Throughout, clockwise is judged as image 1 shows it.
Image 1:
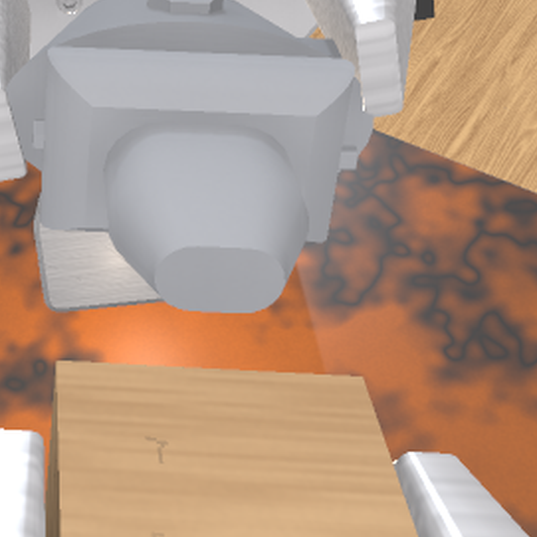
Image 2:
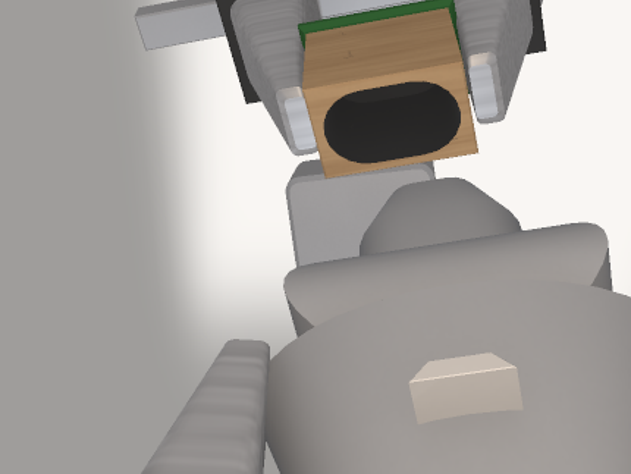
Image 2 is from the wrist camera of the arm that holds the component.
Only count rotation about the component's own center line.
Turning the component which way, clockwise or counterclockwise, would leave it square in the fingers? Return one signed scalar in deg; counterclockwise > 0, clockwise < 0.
+14
